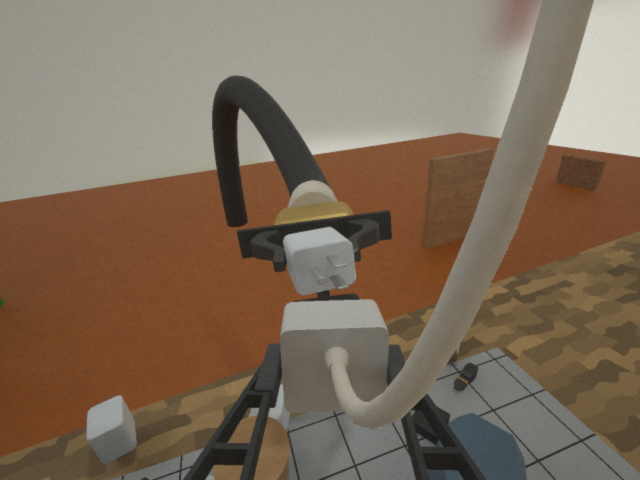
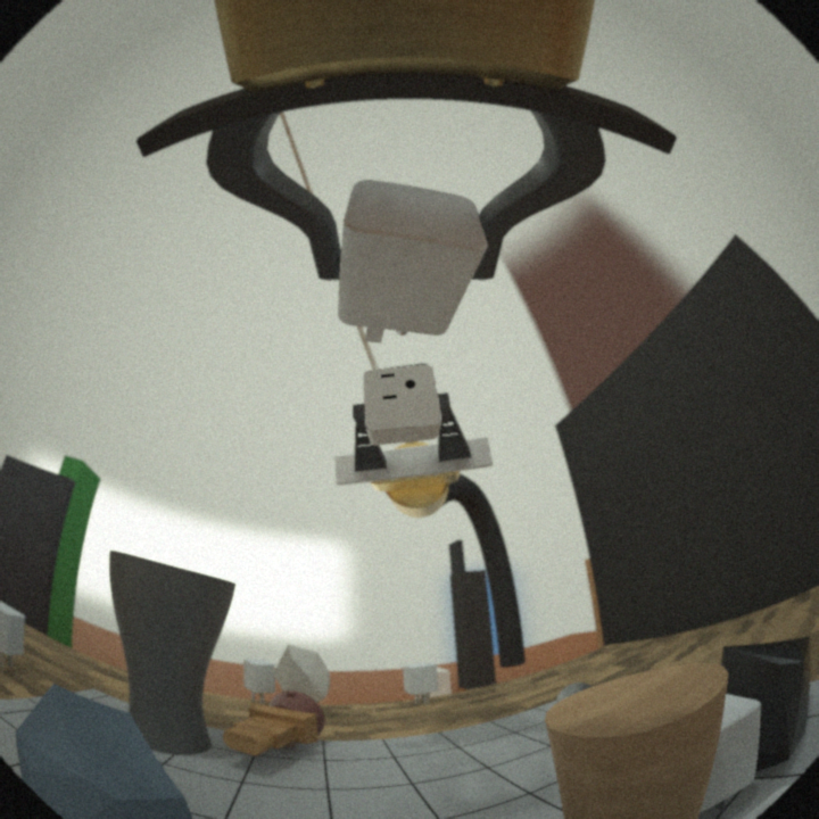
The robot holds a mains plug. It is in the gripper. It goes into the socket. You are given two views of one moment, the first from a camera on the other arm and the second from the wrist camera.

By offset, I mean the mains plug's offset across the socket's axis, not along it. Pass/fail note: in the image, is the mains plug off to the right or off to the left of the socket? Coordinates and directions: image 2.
Off to the left
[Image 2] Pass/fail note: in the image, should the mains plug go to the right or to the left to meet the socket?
To the right
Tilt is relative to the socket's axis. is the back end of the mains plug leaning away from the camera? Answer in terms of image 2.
no
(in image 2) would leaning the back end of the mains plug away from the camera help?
yes
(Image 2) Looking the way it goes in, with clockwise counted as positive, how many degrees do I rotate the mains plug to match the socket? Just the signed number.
-6
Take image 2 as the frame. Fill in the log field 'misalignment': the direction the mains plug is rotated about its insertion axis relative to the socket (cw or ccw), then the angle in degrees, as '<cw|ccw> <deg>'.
cw 6
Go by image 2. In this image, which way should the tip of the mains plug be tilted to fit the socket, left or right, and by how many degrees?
Right, 11 degrees
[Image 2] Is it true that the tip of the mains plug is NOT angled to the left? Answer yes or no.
no
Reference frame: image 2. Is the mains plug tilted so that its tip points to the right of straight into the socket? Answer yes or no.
no
